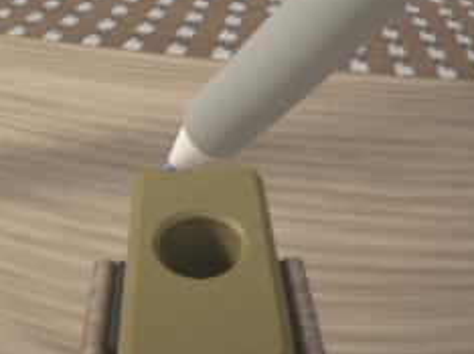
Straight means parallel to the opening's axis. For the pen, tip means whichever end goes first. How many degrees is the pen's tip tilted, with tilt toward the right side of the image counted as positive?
-27°
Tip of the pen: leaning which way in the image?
Left
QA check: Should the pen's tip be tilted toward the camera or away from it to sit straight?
The tip should be tilted 22° toward the camera.
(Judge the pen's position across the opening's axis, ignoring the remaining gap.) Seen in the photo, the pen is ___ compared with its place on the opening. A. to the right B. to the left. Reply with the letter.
B
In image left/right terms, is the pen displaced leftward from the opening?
Yes
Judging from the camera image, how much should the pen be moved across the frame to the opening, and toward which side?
5.3 mm toward the right
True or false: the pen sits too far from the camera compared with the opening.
True
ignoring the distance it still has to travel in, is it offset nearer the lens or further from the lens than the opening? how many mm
further from the lens, 5.4 mm
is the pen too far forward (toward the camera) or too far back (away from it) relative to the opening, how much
too far back, 5.4 mm
